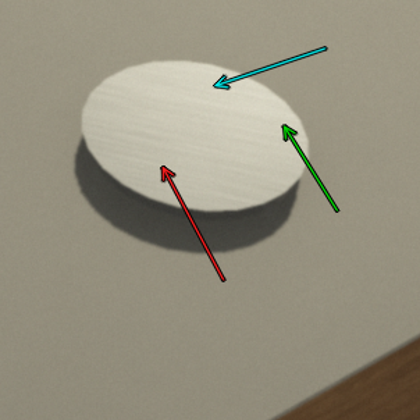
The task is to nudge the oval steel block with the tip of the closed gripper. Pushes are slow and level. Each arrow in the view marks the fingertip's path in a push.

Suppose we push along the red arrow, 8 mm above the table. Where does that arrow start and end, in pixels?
From (223, 280) to (163, 167)

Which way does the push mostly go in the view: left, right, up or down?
up

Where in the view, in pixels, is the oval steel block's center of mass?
(194, 141)

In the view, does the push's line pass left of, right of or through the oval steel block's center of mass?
Left of it

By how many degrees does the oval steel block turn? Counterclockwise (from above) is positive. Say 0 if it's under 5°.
-20
